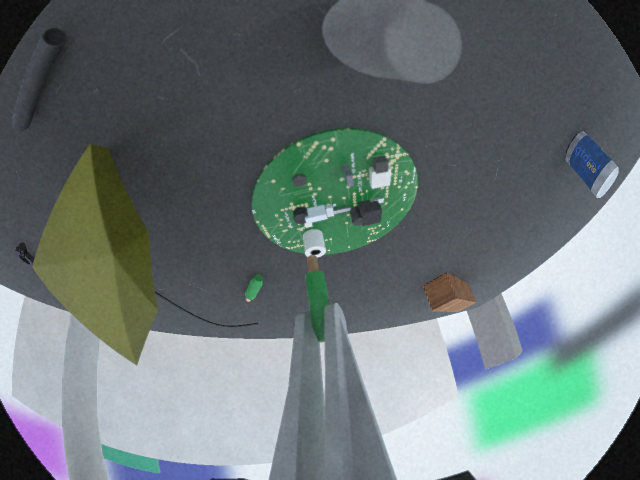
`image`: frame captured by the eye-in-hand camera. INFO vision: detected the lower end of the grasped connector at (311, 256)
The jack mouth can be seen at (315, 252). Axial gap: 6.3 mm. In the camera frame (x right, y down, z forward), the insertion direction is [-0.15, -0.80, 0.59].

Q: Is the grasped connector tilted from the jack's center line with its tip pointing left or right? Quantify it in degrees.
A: 0 deg
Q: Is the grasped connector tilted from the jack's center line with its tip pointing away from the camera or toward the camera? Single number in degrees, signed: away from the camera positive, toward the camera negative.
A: 0
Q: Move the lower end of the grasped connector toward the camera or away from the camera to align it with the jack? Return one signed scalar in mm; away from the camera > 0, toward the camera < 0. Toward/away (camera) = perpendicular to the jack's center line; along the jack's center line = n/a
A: +6.2
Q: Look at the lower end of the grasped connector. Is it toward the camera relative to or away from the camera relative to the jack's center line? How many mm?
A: Toward, 6.2 mm
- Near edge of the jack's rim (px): (315, 249)
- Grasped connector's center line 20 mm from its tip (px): (317, 291)
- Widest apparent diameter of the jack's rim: 11 px
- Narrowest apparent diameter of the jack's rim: 6 px
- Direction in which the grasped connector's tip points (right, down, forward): [-0.15, -0.80, 0.59]
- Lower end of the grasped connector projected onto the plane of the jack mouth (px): (310, 246)
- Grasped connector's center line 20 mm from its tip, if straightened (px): (317, 291)
